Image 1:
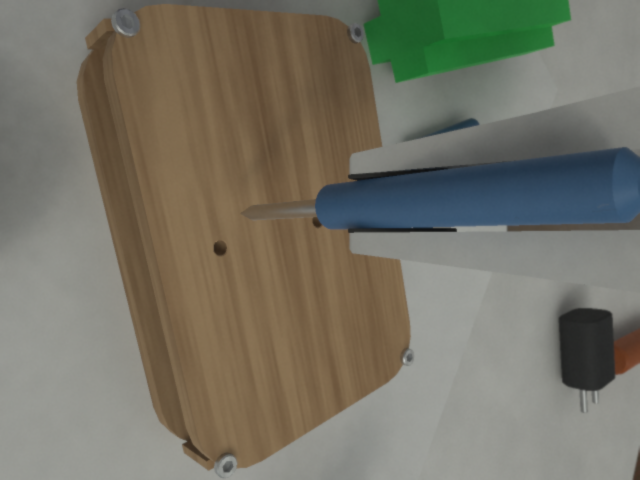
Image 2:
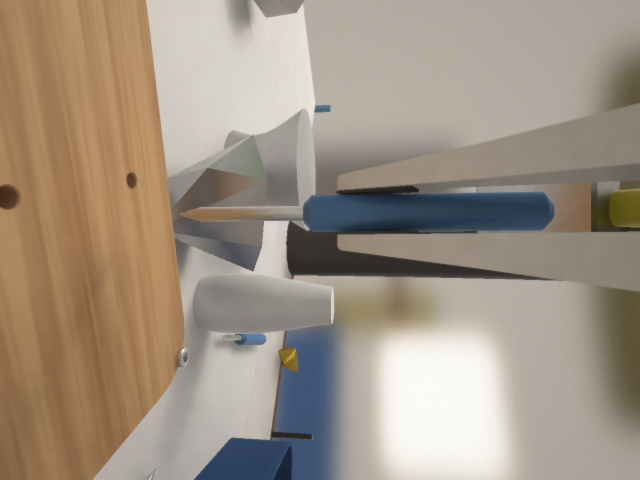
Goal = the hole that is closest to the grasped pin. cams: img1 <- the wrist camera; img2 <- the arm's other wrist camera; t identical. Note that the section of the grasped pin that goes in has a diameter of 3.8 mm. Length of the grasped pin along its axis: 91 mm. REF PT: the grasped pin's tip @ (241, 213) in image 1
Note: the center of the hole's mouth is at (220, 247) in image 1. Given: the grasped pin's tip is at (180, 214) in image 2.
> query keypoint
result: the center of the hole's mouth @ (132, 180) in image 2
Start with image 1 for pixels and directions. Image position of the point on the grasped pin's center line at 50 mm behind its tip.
(387, 202)
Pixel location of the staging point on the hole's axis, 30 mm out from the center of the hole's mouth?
(285, 249)
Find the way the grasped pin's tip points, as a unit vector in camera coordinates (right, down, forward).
[-0.65, 0.00, 0.76]
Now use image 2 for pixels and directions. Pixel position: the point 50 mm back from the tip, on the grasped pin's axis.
(372, 212)
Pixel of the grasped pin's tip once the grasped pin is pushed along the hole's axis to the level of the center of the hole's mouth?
(134, 214)
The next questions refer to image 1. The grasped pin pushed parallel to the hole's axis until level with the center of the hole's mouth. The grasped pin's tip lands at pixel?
(216, 215)
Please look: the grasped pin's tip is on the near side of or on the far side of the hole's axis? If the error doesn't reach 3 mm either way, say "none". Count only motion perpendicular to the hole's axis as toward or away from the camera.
none
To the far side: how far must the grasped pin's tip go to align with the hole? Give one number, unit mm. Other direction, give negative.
1
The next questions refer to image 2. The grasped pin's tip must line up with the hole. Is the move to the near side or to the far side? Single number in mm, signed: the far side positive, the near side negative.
0
